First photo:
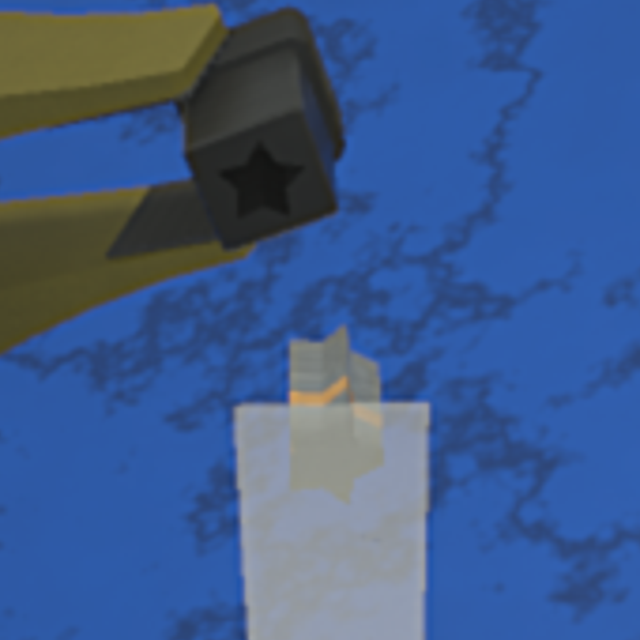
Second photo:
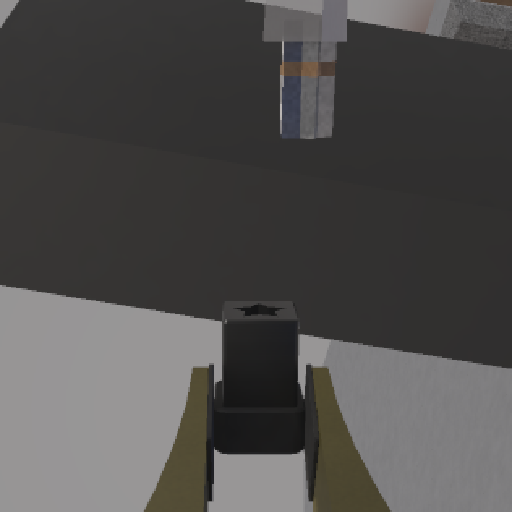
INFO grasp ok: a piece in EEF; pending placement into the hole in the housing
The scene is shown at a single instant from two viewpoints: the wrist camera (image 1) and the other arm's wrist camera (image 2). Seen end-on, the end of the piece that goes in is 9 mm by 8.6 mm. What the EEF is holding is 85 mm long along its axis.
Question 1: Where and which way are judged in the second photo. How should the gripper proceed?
Swing the piece's tail end 2 deg away from the camera, pivoting on its tip. Turn it 19 deg counterclockwise, as seen from its tail end. Move the piece 7 mm left and 4 mm toward the camera. Then slide it straight in.
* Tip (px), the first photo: (329, 363)
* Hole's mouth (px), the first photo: (261, 182)
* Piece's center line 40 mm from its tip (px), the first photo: (335, 616)
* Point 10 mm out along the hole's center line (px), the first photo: (263, 226)
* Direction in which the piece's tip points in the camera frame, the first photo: [0.01, -0.69, 0.73]
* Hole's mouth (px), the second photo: (259, 310)
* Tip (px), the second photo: (303, 136)
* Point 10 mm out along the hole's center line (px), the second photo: (260, 253)
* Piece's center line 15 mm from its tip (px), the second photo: (306, 38)
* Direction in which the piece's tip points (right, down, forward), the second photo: [0.00, 0.92, 0.40]
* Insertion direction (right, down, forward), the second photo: [0.00, 0.93, 0.37]
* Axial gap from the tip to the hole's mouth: 29 mm
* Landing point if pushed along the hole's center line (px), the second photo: (298, 304)
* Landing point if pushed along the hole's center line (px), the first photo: (318, 228)
